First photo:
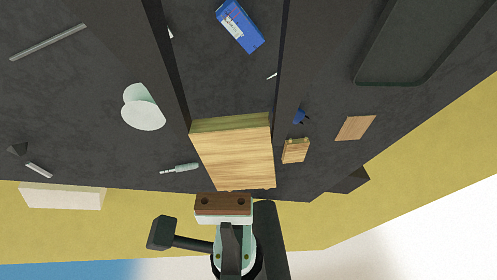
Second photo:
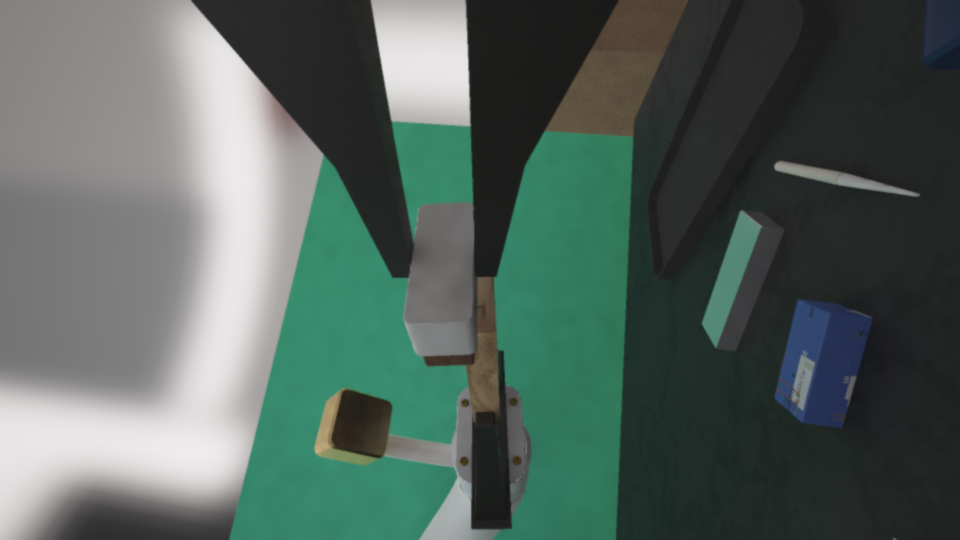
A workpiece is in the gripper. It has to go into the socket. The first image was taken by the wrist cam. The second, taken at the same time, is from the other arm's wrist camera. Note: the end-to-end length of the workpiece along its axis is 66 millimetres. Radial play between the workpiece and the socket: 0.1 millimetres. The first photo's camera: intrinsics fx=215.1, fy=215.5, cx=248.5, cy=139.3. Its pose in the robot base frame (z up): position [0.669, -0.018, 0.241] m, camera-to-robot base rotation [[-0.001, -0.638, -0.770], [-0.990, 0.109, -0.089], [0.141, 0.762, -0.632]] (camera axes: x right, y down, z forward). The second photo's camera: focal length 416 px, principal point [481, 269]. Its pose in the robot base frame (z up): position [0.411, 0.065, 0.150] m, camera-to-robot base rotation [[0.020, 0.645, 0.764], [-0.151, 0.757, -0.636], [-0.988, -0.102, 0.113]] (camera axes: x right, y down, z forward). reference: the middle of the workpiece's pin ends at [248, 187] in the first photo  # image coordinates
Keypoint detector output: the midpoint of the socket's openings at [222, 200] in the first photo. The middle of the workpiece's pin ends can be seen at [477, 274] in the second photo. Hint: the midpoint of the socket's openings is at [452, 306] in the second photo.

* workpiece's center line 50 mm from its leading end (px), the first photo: [234, 143]
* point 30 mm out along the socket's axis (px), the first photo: [218, 179]
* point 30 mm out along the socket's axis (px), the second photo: [461, 353]
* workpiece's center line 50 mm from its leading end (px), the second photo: [484, 359]
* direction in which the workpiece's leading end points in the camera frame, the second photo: [-0.06, -0.75, -0.66]
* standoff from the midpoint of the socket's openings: 6.9 mm
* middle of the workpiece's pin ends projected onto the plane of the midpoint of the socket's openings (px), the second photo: [475, 261]
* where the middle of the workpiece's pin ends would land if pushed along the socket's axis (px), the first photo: [248, 192]
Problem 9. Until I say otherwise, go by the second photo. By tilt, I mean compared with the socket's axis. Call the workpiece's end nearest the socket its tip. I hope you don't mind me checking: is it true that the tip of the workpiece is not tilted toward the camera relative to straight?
Yes
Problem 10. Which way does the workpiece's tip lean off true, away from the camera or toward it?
Away
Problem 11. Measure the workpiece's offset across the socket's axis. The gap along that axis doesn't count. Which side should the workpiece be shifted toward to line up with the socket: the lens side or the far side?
the lens side
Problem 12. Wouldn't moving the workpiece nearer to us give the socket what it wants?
Yes
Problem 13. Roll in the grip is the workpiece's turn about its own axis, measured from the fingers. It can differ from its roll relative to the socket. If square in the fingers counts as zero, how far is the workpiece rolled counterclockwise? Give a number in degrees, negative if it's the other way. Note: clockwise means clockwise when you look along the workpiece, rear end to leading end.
0
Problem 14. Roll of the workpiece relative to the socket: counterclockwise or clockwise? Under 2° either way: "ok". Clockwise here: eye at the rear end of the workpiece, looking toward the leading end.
ok
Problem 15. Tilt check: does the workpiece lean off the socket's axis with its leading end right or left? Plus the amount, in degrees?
right, 1°
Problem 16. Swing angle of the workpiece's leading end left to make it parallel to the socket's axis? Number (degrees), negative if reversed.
1
